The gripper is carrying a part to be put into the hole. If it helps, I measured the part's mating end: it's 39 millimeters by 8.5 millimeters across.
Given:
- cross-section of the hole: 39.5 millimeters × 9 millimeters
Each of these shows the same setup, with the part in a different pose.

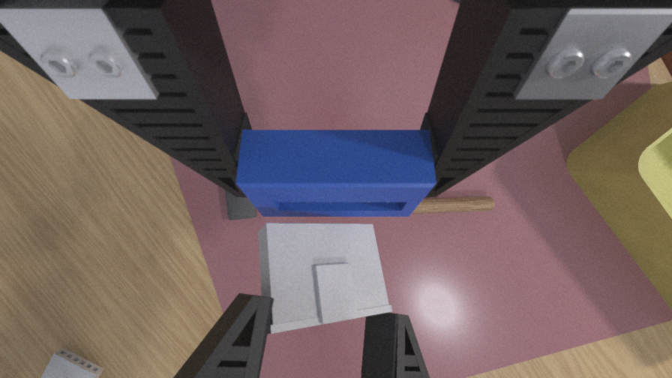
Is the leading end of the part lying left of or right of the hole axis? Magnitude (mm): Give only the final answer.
7 mm left
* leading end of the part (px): (319, 226)
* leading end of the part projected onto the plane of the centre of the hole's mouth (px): (319, 215)

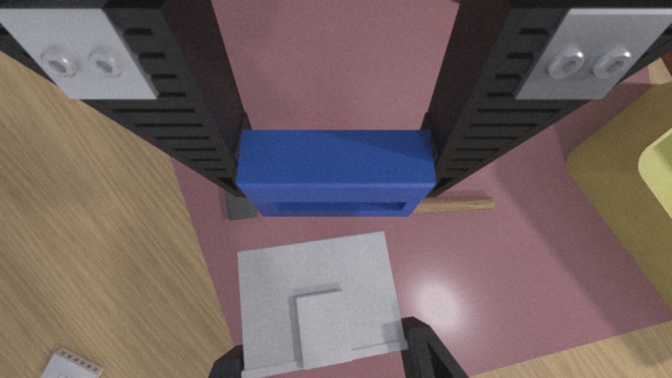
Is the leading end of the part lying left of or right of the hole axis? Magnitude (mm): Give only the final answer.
8 mm left
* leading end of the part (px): (312, 242)
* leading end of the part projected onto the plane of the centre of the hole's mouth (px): (313, 201)

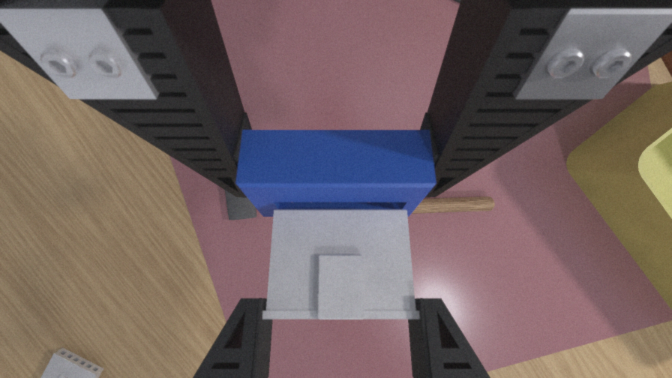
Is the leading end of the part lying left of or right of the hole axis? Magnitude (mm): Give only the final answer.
0 mm
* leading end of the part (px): (340, 213)
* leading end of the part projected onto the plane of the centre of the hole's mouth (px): (340, 206)

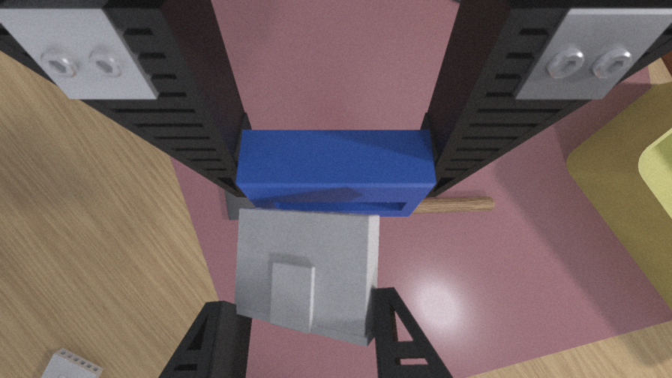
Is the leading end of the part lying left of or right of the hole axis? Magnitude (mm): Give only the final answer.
10 mm left
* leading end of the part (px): (305, 211)
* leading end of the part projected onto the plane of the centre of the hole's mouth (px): (306, 195)

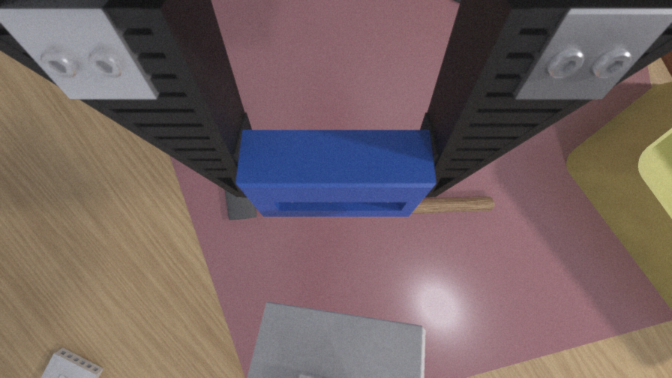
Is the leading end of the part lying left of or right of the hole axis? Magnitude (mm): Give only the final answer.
0 mm
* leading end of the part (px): (342, 314)
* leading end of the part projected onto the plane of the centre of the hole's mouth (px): (341, 197)

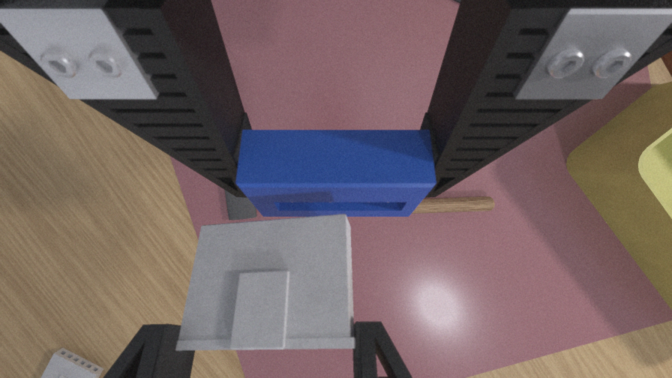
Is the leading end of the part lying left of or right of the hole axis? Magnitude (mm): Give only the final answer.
18 mm left
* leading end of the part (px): (276, 224)
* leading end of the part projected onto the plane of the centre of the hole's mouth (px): (278, 196)

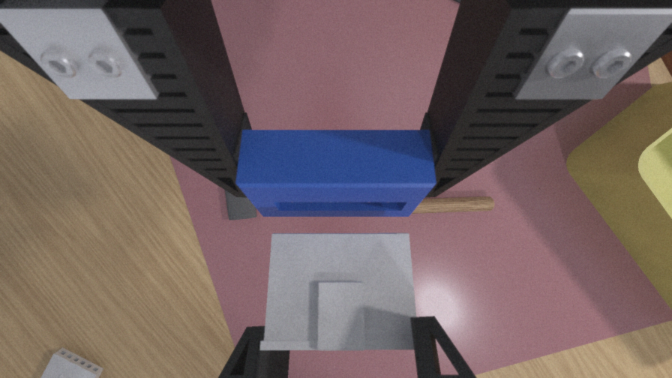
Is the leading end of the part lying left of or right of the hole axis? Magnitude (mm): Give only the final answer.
0 mm
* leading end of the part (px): (340, 236)
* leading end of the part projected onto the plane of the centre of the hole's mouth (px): (340, 206)

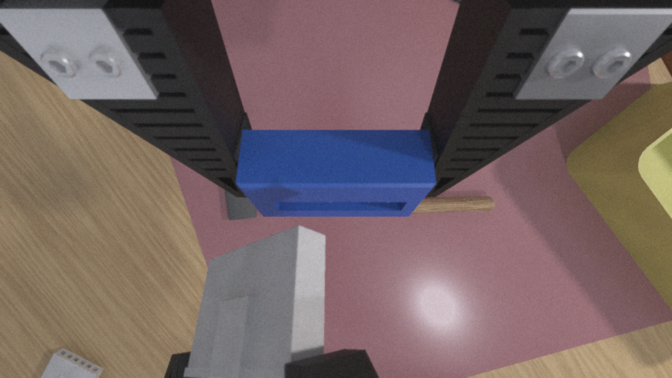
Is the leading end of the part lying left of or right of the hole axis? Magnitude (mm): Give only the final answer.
22 mm left
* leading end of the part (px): (261, 247)
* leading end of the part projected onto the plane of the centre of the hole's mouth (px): (266, 198)
